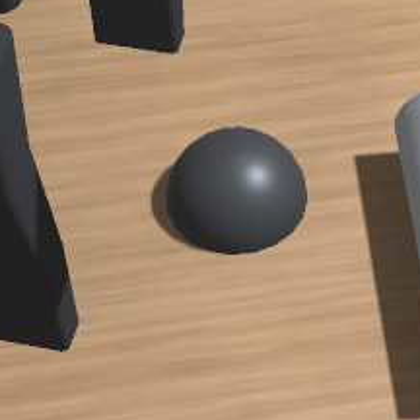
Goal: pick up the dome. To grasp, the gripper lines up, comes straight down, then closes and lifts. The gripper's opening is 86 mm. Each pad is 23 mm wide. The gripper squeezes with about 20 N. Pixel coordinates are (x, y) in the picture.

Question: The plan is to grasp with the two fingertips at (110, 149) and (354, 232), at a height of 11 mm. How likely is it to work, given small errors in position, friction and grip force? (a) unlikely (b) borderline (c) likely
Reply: b
